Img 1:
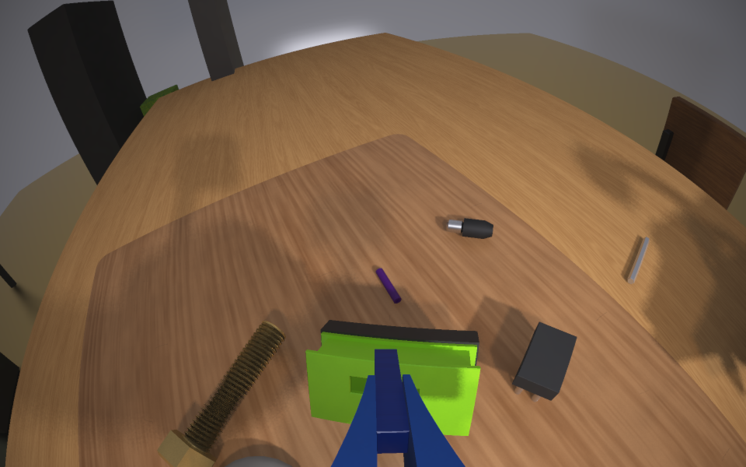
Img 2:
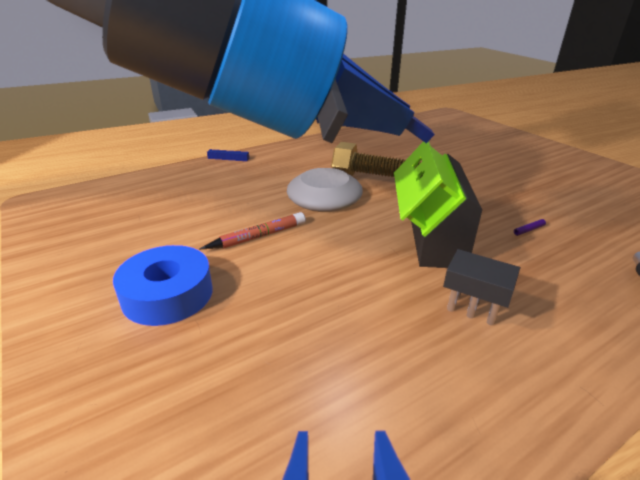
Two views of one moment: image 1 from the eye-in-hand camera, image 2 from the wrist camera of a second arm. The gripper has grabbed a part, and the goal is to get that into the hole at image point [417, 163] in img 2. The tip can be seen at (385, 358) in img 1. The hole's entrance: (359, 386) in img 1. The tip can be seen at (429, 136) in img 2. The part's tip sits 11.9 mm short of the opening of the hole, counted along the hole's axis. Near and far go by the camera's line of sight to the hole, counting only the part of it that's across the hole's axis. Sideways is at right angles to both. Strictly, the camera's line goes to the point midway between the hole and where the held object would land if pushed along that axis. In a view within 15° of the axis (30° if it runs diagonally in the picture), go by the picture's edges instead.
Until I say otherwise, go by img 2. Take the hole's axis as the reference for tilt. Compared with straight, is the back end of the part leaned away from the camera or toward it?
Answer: Toward the camera
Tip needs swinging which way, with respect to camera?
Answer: Toward the camera.
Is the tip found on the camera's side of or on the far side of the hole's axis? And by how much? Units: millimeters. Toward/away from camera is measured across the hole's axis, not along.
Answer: Camera's side, 17 mm
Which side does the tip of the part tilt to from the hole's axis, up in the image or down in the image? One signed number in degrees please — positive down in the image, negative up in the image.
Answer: -3
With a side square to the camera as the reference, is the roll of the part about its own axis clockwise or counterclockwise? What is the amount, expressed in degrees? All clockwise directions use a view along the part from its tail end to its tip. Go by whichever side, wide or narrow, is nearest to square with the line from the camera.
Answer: Can't tell exactly from this view: somewhere between 40° clockwise and 2° clockwise. A closer look or another angle would help.
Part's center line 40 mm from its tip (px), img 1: (391, 428)
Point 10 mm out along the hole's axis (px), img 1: (353, 399)
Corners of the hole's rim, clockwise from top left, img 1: (349, 376), (369, 379), (369, 395), (350, 392)
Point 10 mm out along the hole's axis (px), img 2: (406, 155)
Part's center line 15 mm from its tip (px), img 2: (413, 125)
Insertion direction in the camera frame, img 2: [0.80, 0.53, 0.26]
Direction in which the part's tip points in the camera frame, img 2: [0.80, 0.40, 0.44]
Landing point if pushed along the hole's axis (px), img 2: (441, 146)
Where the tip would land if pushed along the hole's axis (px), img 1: (390, 344)
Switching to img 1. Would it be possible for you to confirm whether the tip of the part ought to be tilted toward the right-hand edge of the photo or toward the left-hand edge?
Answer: It ought to be tilted toward the right-hand edge.
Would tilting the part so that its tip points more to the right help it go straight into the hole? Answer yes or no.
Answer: yes
